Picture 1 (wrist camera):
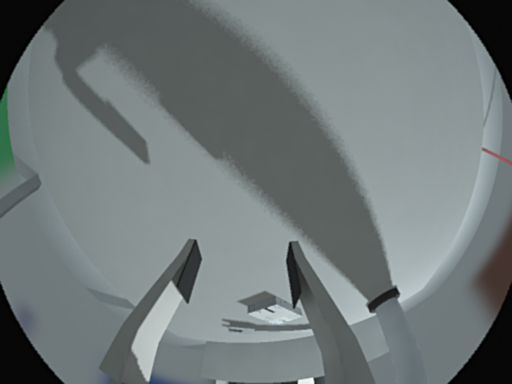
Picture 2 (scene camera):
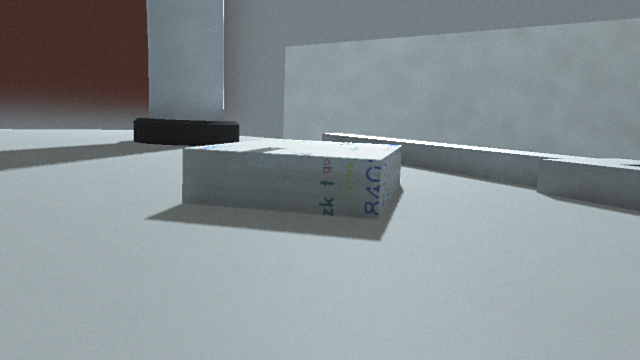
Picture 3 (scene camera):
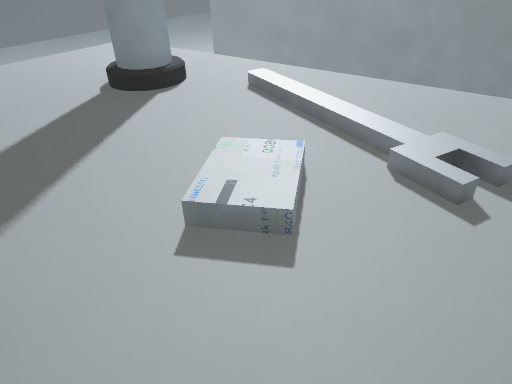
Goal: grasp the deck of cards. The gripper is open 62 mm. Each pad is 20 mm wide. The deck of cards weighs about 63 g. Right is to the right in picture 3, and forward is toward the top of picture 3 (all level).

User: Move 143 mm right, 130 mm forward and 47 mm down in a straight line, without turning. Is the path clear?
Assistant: No.
